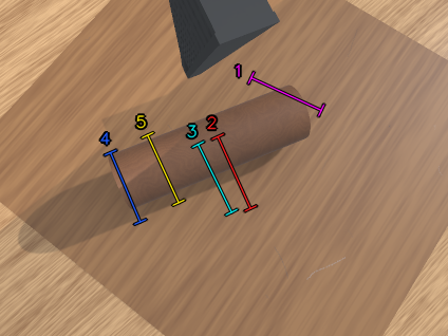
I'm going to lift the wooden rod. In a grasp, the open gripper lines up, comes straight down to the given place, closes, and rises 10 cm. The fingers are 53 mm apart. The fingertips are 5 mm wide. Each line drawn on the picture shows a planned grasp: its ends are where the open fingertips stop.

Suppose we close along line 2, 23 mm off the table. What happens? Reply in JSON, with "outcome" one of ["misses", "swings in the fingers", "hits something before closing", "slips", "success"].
{"outcome": "hits something before closing"}
